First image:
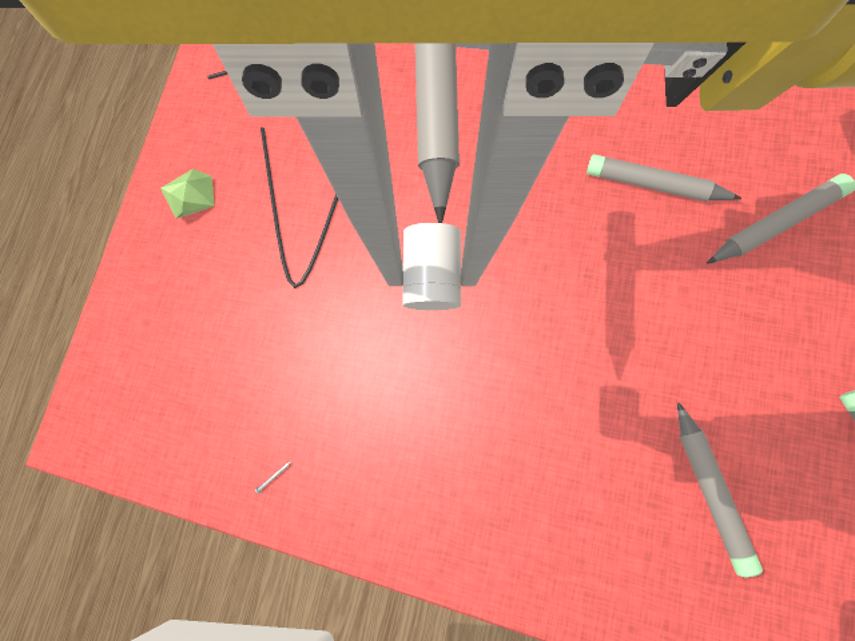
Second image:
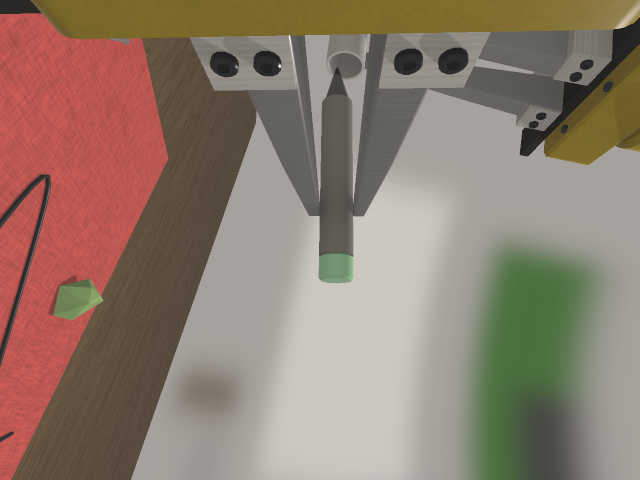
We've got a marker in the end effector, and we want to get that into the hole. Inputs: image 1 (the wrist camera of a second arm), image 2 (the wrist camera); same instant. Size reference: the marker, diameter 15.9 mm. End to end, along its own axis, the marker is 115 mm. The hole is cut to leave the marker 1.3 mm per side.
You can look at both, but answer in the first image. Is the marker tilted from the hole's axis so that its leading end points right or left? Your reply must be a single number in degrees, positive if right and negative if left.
2
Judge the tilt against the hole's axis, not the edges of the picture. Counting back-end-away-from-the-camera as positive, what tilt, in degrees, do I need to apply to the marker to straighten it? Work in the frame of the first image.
5 degrees
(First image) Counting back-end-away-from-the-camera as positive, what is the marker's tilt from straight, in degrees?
-5 degrees
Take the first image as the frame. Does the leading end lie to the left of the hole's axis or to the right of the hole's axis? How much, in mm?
Right, 3 mm
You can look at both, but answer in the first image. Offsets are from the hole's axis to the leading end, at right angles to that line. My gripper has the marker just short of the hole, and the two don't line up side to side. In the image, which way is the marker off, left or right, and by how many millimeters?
Right, 3 mm
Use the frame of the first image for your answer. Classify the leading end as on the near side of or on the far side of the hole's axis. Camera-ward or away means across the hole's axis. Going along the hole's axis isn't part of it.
Far side
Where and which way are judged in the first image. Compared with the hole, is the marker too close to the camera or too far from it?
Too far
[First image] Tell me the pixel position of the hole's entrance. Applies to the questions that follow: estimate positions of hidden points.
(432, 232)
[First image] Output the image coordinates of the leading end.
(440, 222)
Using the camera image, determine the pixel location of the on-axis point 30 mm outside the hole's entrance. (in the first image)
(432, 155)
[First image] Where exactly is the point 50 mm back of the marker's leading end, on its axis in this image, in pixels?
(436, 93)
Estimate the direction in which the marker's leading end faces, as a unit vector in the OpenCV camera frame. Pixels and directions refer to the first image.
[0.03, 1.00, -0.04]
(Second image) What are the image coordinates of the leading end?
(337, 68)
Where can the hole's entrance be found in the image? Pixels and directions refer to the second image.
(345, 66)
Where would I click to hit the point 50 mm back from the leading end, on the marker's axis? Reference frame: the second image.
(336, 152)
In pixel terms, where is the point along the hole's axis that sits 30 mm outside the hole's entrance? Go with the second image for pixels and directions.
(340, 112)
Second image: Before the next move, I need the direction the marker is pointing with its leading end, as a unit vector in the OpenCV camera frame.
[0.02, -0.96, 0.28]
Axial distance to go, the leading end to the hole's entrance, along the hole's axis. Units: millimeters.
5 mm
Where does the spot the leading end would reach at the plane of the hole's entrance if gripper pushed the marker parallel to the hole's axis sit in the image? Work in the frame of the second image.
(338, 61)
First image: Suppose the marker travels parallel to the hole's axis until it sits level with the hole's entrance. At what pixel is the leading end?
(440, 235)
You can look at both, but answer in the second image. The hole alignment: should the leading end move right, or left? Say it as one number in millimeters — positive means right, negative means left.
4
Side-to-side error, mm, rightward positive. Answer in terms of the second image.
-4 mm
